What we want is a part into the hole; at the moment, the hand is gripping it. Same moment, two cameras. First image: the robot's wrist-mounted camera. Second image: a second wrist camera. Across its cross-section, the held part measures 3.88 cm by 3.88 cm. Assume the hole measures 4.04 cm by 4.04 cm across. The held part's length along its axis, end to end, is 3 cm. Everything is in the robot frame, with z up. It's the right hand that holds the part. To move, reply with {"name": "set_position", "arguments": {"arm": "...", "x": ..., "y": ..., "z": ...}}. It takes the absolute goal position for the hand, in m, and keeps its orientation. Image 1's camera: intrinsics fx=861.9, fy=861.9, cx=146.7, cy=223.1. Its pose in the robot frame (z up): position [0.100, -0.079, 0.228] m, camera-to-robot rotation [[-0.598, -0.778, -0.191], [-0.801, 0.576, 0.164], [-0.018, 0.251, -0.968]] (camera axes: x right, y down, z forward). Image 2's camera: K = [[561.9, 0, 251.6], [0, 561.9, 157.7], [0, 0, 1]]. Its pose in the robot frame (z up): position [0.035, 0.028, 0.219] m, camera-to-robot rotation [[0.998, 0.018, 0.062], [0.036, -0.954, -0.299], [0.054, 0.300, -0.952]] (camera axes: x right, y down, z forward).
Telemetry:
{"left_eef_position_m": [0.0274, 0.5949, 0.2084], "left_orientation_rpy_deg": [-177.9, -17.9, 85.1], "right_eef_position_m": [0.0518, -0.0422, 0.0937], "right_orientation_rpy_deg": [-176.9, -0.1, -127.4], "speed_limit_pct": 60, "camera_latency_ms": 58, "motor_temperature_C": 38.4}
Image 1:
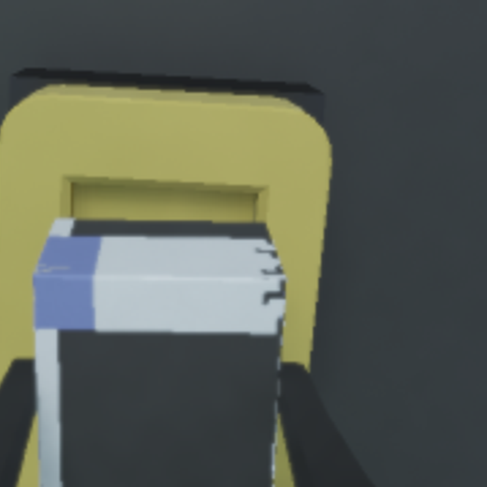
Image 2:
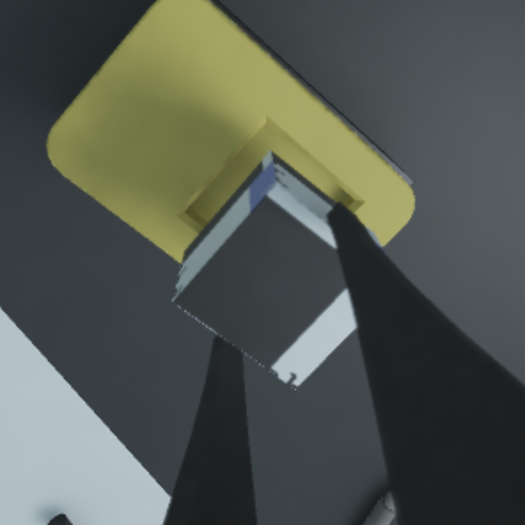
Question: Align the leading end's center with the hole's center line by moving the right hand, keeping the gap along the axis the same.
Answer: {"name": "set_position", "arguments": {"arm": "right", "x": 0.0514, "y": -0.0418, "z": 0.0937}}
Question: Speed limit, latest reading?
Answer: 60%
